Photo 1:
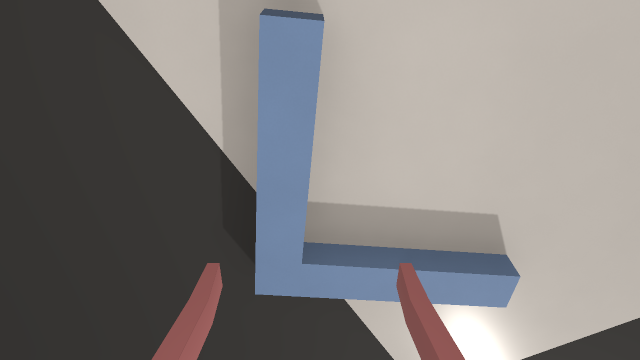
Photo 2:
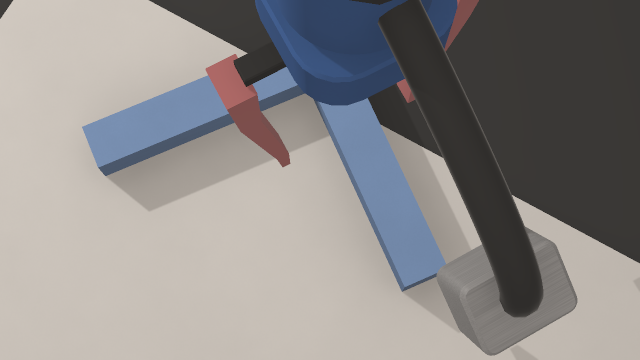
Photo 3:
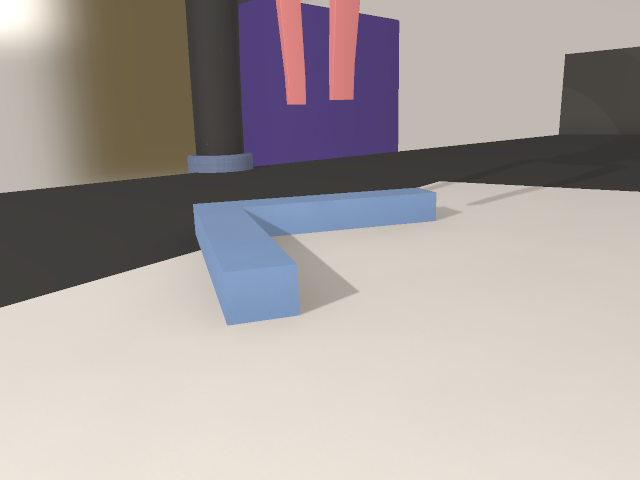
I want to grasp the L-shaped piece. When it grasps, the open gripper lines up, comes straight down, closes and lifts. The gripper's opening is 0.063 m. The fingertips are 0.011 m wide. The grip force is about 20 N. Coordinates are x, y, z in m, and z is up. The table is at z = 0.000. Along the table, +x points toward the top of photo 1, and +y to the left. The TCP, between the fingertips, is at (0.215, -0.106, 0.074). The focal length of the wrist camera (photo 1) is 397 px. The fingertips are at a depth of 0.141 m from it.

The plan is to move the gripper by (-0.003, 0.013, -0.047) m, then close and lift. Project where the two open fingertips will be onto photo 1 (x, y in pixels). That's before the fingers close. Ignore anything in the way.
(214, 208) and (350, 208)

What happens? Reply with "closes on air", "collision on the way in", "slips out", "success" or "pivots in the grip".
closes on air

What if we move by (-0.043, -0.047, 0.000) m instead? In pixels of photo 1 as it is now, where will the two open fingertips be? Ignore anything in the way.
(348, 351) and (500, 351)

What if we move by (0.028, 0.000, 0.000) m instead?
(210, 210) and (406, 211)

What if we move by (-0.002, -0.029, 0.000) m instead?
(301, 278) and (475, 278)

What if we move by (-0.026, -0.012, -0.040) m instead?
(269, 255) and (402, 255)

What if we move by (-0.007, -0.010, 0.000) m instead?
(251, 289) and (423, 289)

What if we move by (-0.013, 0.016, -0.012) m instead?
(191, 277) and (350, 277)

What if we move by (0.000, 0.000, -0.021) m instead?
(231, 237) and (388, 237)

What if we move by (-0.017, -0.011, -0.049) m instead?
(268, 227) and (398, 227)
